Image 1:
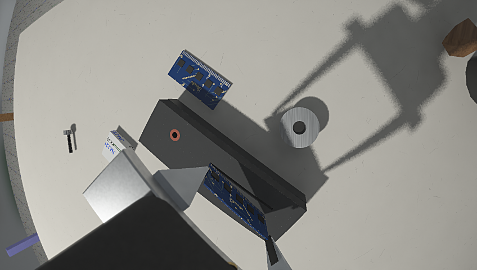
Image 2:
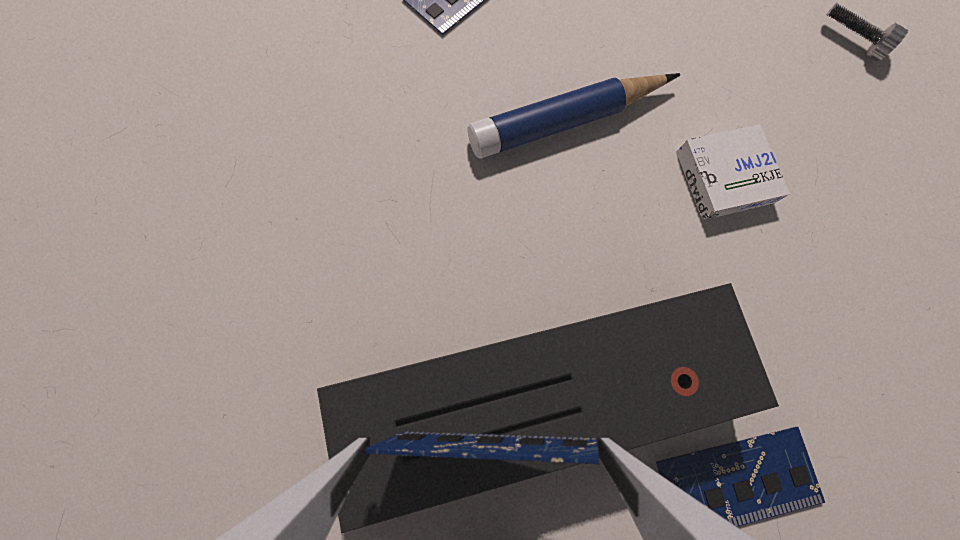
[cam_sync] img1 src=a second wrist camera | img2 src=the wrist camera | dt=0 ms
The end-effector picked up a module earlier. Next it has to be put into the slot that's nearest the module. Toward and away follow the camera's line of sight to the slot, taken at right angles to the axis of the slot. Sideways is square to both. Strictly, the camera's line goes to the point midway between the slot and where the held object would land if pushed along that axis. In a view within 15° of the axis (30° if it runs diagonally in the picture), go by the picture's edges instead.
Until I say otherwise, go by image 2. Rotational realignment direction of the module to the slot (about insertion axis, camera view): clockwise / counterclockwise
counterclockwise

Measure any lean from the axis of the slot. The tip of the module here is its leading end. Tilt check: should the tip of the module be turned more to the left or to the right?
left

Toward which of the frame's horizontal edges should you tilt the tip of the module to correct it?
Toward the bottom edge

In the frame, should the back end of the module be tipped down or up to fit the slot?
up

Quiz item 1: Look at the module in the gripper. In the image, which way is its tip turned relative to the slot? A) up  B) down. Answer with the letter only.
A
